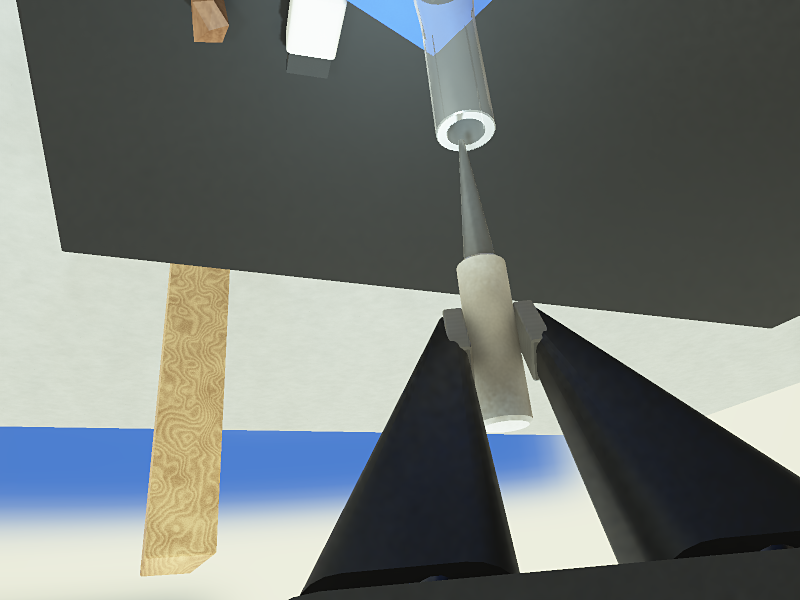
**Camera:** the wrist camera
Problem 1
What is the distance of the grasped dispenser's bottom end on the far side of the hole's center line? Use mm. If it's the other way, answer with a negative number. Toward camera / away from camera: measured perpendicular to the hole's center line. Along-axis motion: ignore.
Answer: -2.3

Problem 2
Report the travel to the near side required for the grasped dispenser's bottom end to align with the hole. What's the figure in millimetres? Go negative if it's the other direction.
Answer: -2.3
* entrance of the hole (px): (465, 132)
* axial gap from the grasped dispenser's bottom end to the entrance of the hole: 4.8 mm

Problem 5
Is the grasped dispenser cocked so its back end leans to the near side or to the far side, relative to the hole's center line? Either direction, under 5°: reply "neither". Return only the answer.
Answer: neither
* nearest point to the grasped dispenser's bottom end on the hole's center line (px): (467, 144)
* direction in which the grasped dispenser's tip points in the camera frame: [-0.08, -0.90, 0.44]

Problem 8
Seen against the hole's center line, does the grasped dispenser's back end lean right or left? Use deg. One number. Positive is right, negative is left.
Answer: 0
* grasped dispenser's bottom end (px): (461, 140)
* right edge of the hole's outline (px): (485, 128)
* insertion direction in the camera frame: [-0.08, -0.90, 0.44]
